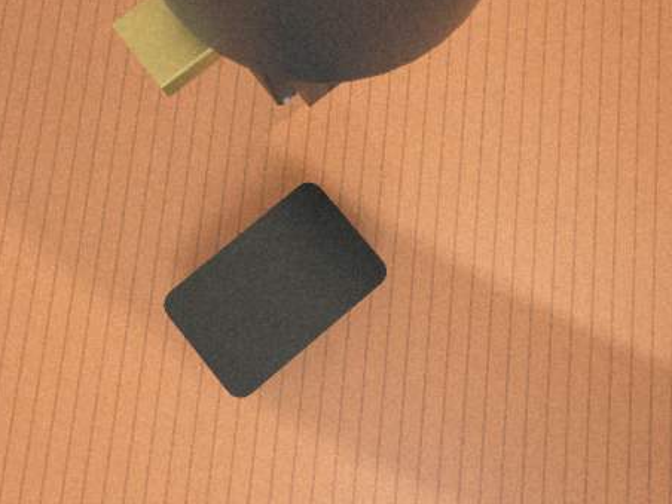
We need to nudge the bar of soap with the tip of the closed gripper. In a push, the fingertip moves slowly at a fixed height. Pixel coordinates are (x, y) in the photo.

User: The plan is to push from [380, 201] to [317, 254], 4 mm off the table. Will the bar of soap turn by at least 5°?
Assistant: No.
